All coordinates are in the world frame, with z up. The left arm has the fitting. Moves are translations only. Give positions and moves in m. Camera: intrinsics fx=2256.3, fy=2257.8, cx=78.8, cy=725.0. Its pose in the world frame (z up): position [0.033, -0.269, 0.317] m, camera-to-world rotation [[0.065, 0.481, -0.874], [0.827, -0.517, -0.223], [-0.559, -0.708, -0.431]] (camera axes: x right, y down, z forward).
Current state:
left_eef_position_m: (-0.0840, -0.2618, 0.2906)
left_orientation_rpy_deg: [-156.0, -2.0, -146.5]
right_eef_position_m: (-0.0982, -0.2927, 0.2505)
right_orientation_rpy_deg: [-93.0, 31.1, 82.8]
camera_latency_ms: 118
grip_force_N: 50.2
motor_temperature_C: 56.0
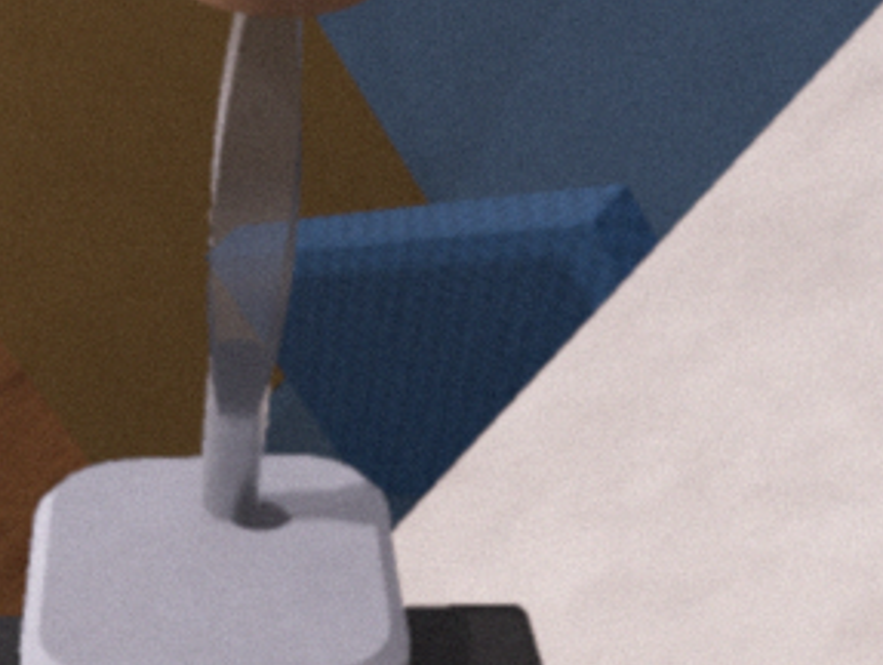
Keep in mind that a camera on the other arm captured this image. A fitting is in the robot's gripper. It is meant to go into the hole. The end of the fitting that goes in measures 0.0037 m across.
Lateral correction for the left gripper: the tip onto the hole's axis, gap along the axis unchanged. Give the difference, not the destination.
(0.0013, 0.0016, -0.0011)
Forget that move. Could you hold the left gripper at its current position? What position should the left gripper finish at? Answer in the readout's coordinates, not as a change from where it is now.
(-0.0840, -0.2618, 0.2906)
